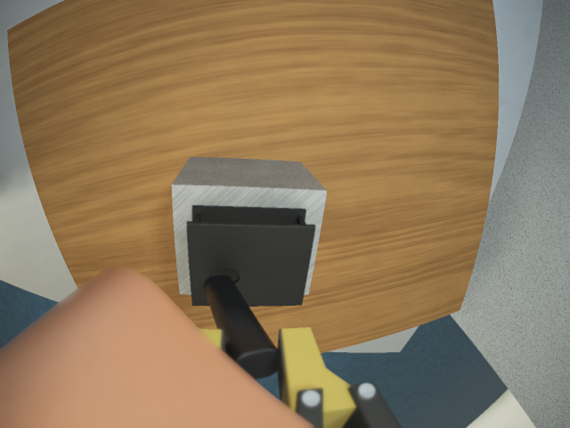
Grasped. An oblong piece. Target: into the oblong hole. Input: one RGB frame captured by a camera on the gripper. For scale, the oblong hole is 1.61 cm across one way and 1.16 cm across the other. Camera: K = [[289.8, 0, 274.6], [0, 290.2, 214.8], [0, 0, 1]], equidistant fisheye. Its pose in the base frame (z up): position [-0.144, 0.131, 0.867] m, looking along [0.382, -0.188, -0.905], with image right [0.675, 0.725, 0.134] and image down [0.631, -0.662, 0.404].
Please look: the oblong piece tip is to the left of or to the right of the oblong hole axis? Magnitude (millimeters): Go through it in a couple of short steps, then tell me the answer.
Tip at (218, 285), oblong hole at (224, 276)
Gap along the axis ≈ 6.3 mm
Pushed straight in, it lands at (218, 278)
Its miss has a component of 6.0 px to the left
Scale that way ≈ 1.87 px/mm
Offset = 6.0 / 1.87 = 3.2 mm
Answer: 3.2 mm left
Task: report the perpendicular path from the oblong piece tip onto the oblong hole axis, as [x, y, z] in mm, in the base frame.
[1.6, 3.1, 0.0]
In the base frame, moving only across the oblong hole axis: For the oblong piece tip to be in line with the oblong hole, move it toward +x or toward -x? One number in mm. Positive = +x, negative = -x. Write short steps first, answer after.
Move to the right ≈ 3.2 mm, along [0.77, 0.64, 0.00]
Move away from the viewer ≈ -1.4 mm, along [0.64, -0.77, 0.00]
x: 3.2 × 0.77 + -1.4 × 0.64 = 1.6 mm
Answer: 1.6
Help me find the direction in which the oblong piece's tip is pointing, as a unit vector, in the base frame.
[0.04, -0.34, -0.94]
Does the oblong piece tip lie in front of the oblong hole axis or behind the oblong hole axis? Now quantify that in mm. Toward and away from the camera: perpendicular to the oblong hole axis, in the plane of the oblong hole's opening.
1.4 mm behind
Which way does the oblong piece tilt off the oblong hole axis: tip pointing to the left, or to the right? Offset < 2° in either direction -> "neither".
Left
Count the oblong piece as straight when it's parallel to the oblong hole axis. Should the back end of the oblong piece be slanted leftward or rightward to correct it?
It should be slanted leftward.
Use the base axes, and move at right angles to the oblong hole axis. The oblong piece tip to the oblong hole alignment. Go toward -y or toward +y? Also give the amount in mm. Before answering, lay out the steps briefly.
Move to the right ≈ 3.2 mm, along [0.77, 0.64, 0.00]
Move away from the viewer ≈ -1.4 mm, along [0.64, -0.77, 0.00]
y: 3.2 × 0.64 + -1.4 × -0.77 = 3.1 mm
Answer: 3.1 mm +y
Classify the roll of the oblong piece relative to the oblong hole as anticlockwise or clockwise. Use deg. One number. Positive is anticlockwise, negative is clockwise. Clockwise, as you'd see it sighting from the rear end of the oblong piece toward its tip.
3
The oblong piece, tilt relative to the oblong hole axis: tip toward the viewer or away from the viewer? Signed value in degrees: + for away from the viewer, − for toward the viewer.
17
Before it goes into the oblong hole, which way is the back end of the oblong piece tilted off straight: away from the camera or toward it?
The back end is tilted 17° toward the camera.
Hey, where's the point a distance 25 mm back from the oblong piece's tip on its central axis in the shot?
(228, 305)
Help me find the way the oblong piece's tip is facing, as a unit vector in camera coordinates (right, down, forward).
[-0.34, -0.13, 0.93]
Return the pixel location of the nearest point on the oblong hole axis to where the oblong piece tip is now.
(224, 283)
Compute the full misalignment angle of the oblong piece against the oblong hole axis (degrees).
20
